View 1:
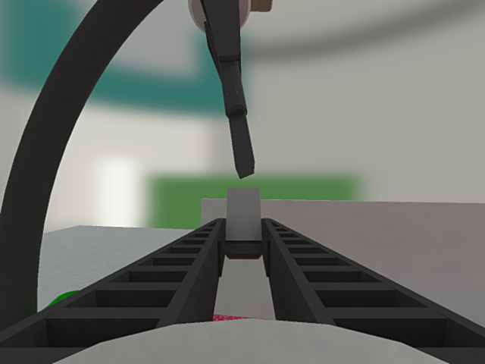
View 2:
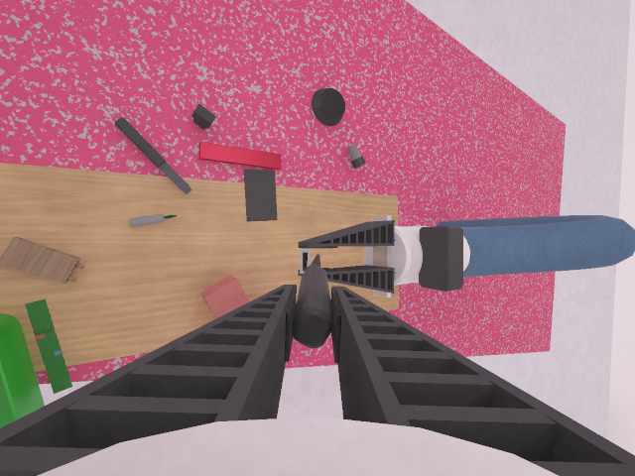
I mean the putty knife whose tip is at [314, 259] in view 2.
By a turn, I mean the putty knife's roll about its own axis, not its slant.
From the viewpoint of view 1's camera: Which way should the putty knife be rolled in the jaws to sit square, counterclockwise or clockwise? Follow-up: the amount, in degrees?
Clockwise, 28°
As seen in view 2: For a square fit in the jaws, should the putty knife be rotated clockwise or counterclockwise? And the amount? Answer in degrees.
Counterclockwise, 28°
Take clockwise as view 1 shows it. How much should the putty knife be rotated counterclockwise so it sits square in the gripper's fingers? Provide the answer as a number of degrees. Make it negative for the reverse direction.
-28
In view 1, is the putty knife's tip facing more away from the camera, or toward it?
Toward
